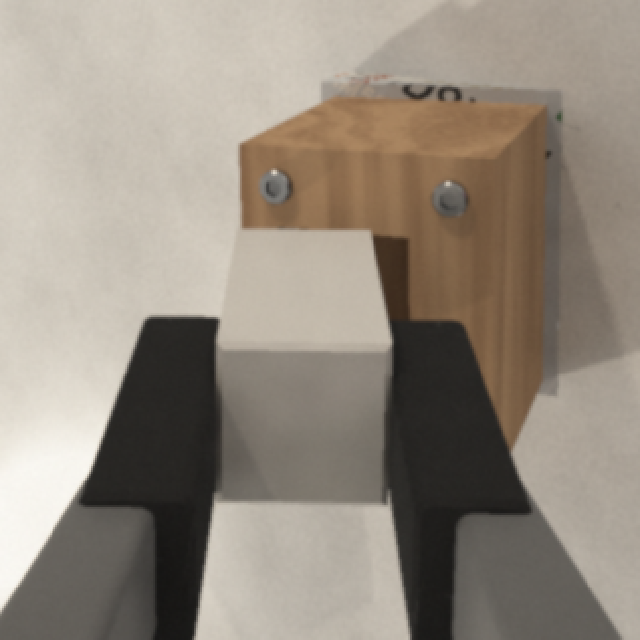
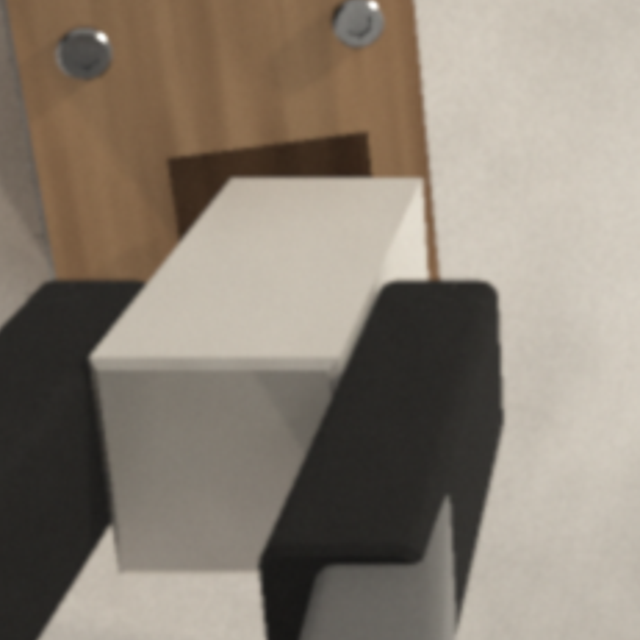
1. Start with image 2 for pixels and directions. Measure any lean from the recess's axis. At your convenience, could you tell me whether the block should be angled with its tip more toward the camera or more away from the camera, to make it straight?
Toward
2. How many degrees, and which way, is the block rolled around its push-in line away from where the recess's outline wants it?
2° clockwise.
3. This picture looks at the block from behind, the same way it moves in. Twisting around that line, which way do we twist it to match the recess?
Counterclockwise.
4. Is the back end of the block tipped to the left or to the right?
left
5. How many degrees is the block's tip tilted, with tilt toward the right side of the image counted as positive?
19°
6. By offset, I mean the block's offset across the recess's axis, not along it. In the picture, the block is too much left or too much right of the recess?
Too much right
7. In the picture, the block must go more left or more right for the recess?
More left
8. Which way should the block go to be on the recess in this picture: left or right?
left
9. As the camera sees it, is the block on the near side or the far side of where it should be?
the far side
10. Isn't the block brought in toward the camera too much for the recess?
No
